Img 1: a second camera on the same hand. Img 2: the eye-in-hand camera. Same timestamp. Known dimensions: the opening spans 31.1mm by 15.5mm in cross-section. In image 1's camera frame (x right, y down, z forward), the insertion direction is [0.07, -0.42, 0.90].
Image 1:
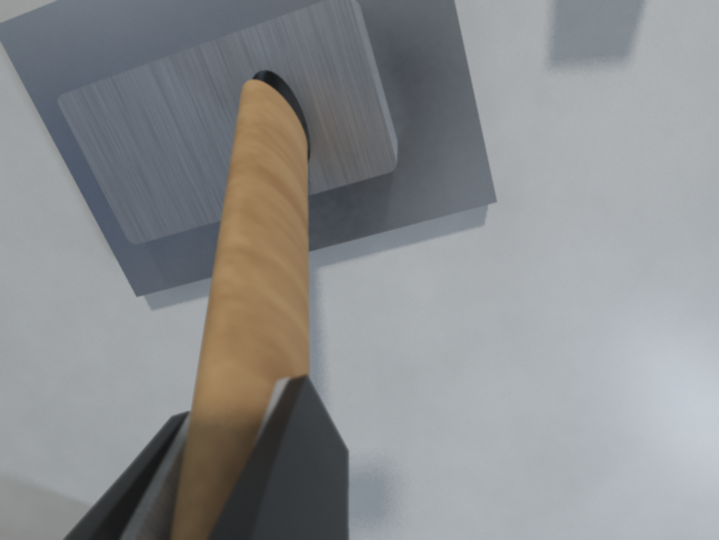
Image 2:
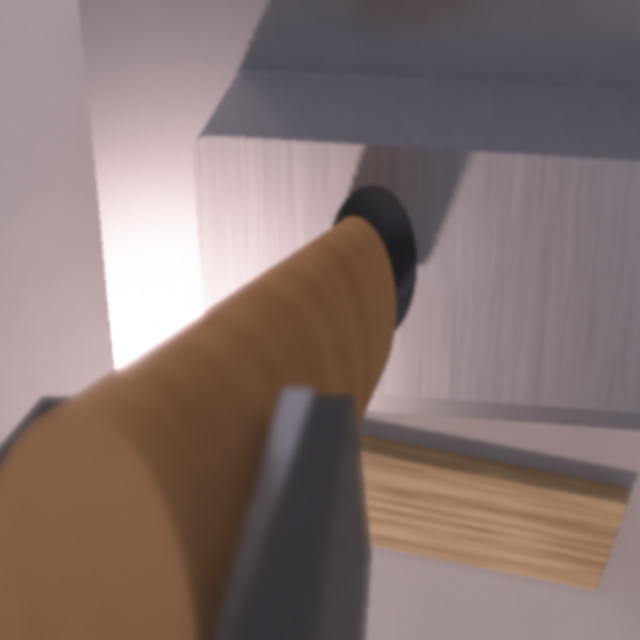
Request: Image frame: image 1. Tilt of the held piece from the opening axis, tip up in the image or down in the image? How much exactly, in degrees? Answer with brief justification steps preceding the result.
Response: Tip at [275, 125]
50 mm back along its center line: [267, 253]
If it were straight, that would be at [219, 170]
The difference has a component of 89.1 px down in the image
At about 4.77 px/mm, that's 89.1 / 4.77 = 18.7 mm
Its back end leans asin(18.7 / 50) = 22° that way, so its tip points up in the image
=> 22° up
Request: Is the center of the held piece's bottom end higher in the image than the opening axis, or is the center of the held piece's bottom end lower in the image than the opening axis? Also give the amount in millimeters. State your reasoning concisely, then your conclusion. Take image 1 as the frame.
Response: Tip at [275, 125], opening at [280, 124]
Gap along the axis ≈ 10.1 mm
Pushed straight in, it lands at [283, 119]
Its miss has a component of 5.6 px up in the image
Scale that way ≈ 3.51 px/mm
Offset = 5.6 / 3.51 = 1.6 mm
=> 1.6 mm higher
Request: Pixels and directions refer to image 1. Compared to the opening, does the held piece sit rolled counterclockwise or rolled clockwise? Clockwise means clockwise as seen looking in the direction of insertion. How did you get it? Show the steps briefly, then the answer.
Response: Across its tip, its midline runs from [255, 133] to [296, 116]
Matched to the opening, that would run from [254, 132] to [297, 118]
So it's rolled about 6° counterclockwise
=> counterclockwise
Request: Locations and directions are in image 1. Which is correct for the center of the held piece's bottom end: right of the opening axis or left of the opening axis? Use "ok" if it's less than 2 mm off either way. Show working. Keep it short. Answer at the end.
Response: Tip at [275, 125], opening at [280, 124]
Gap along the axis ≈ 10.1 mm
Pushed straight in, it lands at [283, 119]
Its miss has a component of 3.5 px right
Scale that way ≈ 3.37 px/mm
Offset = 3.5 / 3.37 = 1.0 mm
=> ok
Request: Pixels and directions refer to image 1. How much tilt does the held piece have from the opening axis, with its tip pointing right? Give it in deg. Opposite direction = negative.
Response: -8
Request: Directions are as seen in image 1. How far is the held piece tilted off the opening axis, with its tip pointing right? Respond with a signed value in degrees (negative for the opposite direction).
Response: -8
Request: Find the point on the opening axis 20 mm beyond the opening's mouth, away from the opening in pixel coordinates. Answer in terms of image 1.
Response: [264, 137]
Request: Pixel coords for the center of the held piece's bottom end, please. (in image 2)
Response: [356, 304]
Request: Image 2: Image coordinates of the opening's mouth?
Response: [372, 266]
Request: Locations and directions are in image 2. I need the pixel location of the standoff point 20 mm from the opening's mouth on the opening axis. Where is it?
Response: [358, 334]
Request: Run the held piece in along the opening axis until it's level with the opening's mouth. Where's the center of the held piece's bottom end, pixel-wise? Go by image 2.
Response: [363, 271]
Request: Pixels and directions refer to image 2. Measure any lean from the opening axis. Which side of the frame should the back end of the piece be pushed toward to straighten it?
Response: Right
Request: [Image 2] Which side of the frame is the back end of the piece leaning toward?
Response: Left
